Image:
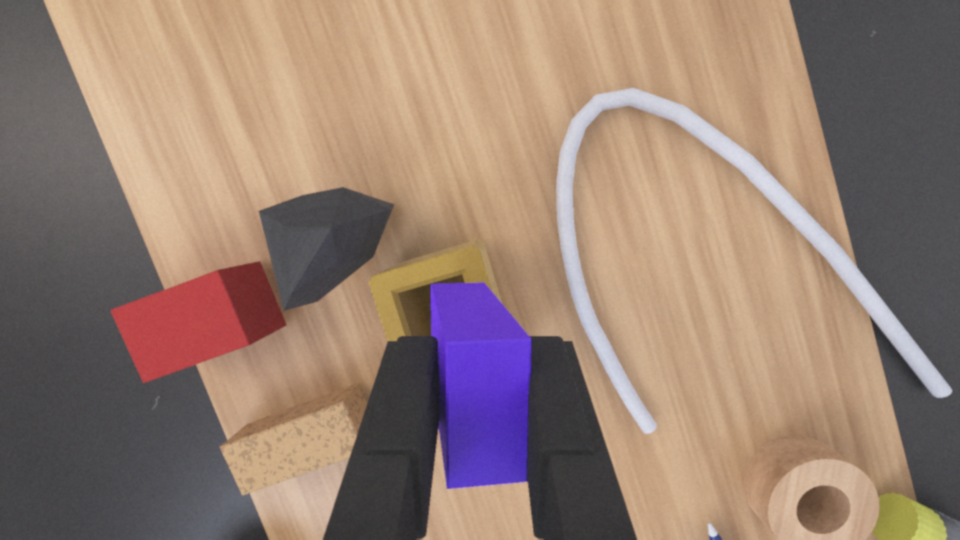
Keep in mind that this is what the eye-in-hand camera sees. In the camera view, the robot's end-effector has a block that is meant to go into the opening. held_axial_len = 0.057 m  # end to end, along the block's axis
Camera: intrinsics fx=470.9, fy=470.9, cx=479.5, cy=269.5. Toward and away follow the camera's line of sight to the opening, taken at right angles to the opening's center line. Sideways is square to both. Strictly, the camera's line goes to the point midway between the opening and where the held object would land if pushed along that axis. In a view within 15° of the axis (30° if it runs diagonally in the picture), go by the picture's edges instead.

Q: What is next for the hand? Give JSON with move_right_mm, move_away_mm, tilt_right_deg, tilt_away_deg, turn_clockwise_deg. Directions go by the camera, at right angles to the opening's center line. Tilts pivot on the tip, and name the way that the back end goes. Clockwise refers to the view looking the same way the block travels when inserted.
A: {"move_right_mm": -3.1, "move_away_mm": 6.0, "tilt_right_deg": -11, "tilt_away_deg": 2, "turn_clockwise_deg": -17}
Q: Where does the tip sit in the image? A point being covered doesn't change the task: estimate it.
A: (457, 330)
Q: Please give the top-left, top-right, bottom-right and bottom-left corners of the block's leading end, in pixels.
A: (432, 284), (482, 283), (482, 374), (433, 376)
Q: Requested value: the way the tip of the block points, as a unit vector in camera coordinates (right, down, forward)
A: [-0.15, -0.16, 0.97]
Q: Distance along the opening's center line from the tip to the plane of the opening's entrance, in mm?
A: 9.3 mm
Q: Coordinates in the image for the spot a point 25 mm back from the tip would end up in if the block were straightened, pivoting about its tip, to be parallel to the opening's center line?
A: (449, 354)
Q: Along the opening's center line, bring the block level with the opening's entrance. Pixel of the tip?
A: (460, 323)
